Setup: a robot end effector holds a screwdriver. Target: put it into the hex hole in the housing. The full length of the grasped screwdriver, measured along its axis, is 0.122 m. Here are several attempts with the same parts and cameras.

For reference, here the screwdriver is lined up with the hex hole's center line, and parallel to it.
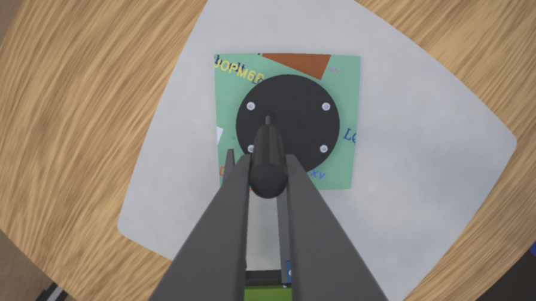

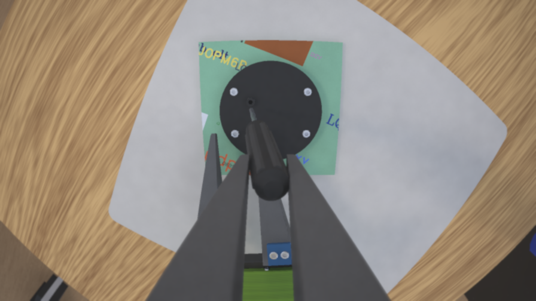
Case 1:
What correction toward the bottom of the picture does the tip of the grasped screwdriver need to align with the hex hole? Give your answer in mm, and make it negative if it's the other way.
-4.1
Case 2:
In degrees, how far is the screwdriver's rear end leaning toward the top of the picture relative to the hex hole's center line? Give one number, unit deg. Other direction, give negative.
-1.8
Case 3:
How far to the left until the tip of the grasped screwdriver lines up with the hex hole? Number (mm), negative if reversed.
1.1
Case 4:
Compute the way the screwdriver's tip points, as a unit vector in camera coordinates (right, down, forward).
[-0.12, -0.36, 0.93]

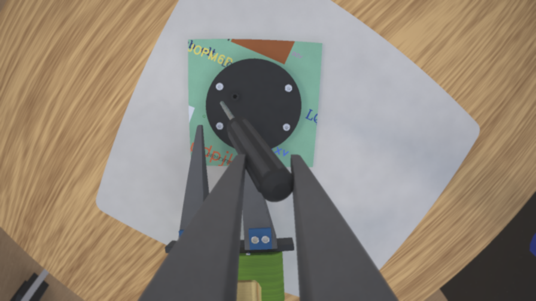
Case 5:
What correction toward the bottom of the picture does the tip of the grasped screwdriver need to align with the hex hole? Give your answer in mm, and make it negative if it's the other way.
-0.3
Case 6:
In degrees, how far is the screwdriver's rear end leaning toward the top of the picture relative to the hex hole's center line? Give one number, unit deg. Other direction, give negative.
-5.7
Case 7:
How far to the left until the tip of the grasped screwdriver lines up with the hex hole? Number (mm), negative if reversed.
-8.1
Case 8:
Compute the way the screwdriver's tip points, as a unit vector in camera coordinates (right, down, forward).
[-0.32, -0.40, 0.86]

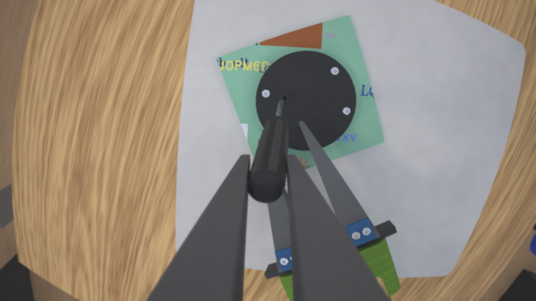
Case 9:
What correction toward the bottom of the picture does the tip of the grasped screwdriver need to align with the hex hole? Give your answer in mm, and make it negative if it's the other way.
-1.3
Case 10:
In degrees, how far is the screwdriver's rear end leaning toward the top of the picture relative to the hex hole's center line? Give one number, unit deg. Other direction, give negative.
-7.1
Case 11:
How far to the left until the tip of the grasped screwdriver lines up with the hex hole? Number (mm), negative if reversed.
-3.5
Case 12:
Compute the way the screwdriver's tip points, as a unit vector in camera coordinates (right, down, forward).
[0.09, -0.42, 0.90]

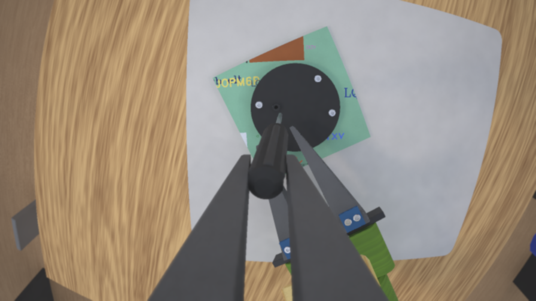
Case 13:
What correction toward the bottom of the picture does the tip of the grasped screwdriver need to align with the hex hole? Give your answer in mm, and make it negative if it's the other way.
0.9
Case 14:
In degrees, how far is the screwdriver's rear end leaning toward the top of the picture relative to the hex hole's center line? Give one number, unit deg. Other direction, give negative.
-1.1
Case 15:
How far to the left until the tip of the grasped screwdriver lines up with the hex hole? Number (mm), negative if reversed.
2.1
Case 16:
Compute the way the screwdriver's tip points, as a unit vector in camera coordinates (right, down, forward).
[0.09, -0.32, 0.94]

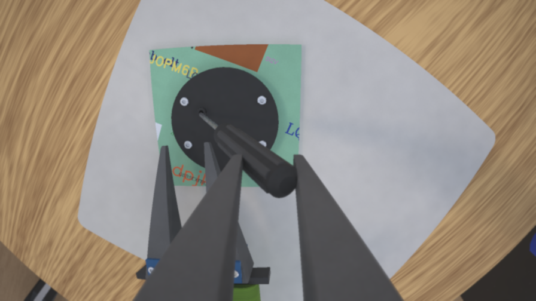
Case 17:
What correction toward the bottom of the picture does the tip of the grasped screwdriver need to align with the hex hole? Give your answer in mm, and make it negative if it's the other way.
-1.3
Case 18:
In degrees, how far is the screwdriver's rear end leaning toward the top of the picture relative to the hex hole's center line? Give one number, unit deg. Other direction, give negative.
0.2
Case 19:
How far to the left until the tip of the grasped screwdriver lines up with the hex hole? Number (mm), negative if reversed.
0.0
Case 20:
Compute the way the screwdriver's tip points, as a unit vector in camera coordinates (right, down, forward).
[-0.46, -0.31, 0.83]

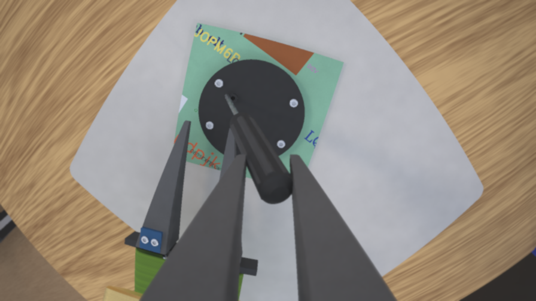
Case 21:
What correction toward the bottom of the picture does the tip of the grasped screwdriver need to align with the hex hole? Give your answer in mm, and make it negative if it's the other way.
2.5
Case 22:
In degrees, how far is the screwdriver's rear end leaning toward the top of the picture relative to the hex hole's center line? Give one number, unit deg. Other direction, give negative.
-5.7
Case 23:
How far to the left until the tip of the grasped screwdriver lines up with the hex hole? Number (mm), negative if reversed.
-4.3
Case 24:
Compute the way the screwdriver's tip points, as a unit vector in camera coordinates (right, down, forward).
[-0.28, -0.45, 0.84]

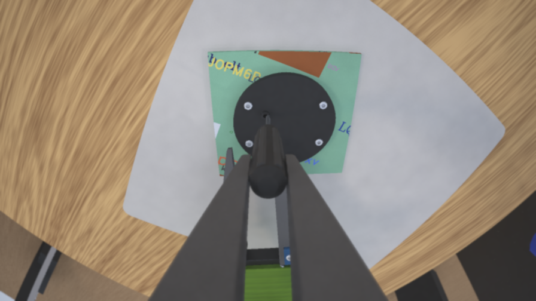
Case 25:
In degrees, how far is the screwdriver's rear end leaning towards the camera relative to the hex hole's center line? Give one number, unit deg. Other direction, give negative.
16.7
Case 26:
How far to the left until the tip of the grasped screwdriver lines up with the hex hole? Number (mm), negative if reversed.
2.0
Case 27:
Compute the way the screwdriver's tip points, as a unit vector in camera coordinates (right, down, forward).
[0.00, -0.31, 0.95]
